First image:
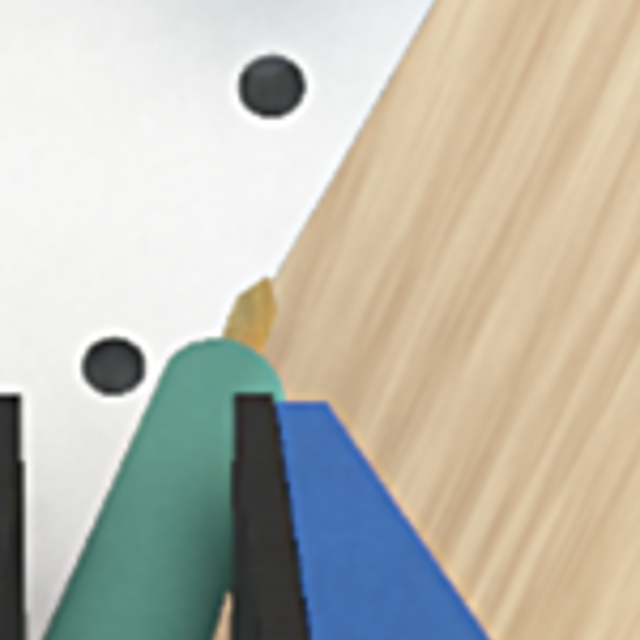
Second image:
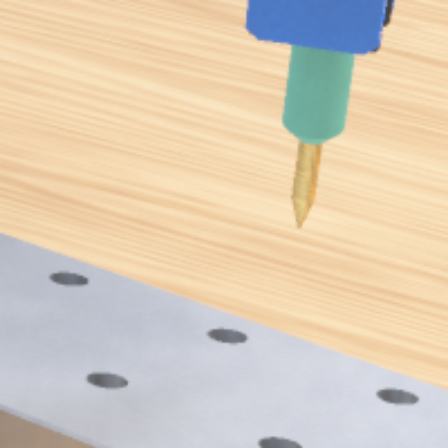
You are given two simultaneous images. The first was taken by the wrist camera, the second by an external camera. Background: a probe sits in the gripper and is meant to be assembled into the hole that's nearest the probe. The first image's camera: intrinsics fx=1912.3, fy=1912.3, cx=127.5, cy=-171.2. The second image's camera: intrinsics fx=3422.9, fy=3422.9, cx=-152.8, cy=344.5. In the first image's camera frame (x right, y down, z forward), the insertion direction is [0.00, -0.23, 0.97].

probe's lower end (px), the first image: [266, 277]
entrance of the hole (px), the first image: [271, 87]
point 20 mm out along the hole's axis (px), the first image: [292, 191]
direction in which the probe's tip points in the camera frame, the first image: [0.24, -0.24, 0.94]
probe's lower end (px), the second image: [299, 227]
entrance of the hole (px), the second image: [227, 335]
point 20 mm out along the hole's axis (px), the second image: [245, 199]
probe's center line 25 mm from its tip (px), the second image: [320, 67]
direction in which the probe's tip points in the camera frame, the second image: [-0.04, 0.82, 0.57]
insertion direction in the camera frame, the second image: [-0.09, 0.93, 0.35]
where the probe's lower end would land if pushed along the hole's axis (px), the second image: [282, 348]
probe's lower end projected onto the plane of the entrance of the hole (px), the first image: [251, 177]
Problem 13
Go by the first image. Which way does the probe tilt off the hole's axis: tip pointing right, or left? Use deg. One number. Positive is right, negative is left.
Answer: 14
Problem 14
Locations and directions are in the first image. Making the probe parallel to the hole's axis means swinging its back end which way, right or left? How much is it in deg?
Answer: right, 14°
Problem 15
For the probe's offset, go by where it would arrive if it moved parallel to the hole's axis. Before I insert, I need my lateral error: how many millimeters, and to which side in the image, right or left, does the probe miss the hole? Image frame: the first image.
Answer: 3 mm, left
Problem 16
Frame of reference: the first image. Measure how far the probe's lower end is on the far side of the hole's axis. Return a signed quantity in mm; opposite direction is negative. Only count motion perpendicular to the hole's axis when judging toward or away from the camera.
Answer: 7
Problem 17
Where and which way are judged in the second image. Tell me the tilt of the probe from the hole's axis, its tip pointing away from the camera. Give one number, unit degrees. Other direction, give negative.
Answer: 14
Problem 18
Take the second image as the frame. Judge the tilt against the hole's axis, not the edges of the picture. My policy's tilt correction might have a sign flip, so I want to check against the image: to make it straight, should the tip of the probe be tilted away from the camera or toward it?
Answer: The tip should be tilted toward the camera.
